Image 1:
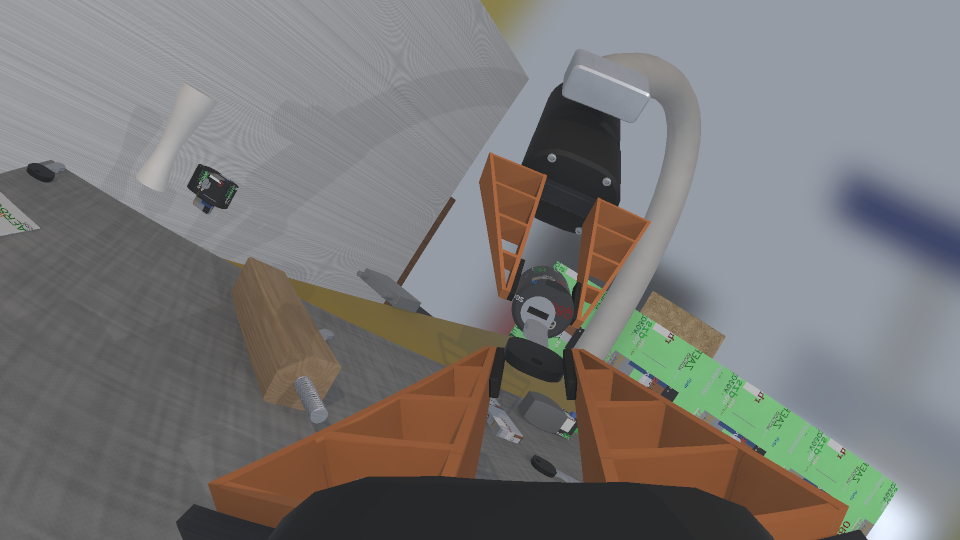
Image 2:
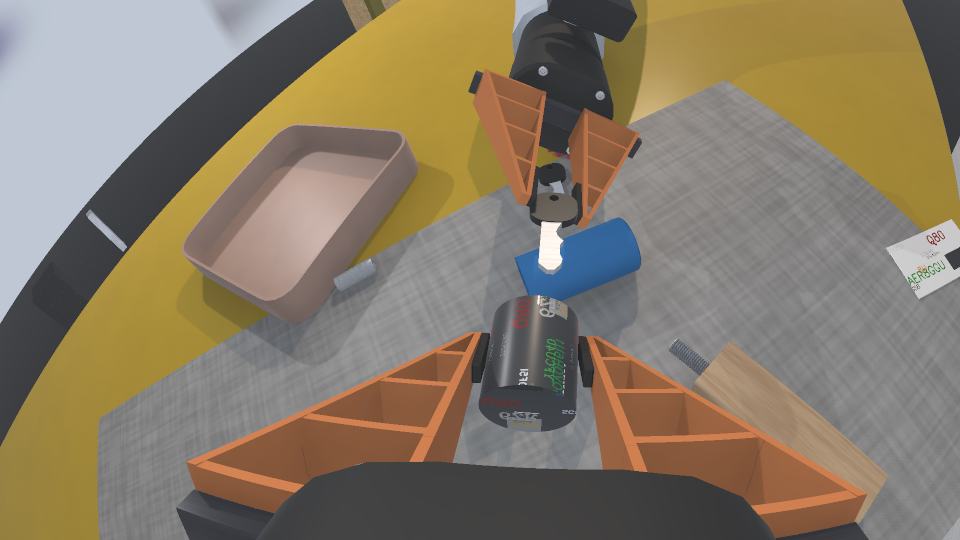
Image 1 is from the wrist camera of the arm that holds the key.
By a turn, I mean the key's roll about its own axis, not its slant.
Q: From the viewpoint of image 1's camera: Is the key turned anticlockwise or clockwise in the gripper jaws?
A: Clockwise
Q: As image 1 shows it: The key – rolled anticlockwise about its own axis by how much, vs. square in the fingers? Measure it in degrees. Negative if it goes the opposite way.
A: -22
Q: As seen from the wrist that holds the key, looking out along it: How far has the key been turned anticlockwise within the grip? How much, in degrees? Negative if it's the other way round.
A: -22
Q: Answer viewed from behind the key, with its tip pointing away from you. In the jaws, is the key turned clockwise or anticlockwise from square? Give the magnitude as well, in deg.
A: Clockwise, 22°
